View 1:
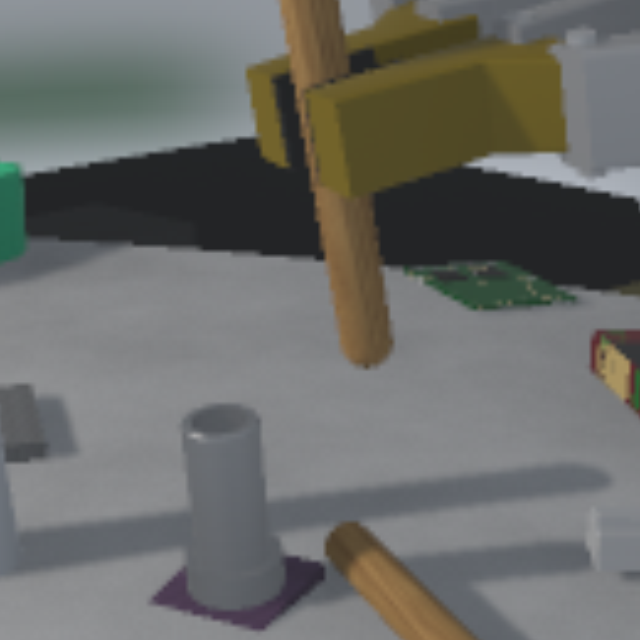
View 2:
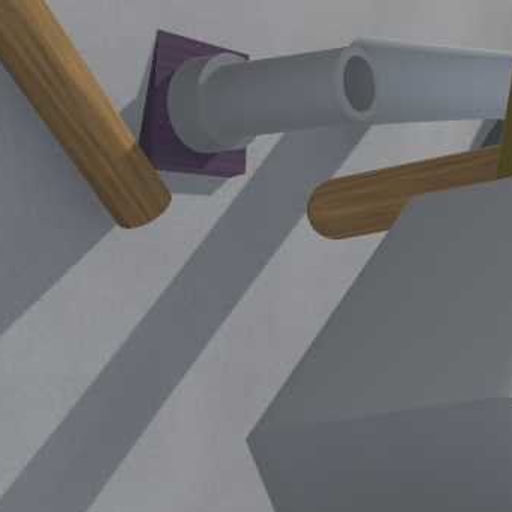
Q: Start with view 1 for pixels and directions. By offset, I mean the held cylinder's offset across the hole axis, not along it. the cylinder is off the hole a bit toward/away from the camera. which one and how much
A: away, 10.8 mm

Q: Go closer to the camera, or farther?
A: Closer.

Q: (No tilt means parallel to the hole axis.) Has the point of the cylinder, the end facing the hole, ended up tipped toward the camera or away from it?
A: Away from it

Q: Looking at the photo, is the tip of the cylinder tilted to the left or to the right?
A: To the right.

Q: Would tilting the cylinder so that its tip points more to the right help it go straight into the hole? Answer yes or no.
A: no

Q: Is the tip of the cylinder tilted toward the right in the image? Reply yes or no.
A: yes

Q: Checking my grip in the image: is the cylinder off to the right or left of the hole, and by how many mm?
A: Right, 25.1 mm

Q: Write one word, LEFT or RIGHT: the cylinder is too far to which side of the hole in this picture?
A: RIGHT

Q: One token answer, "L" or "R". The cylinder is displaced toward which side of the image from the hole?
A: R
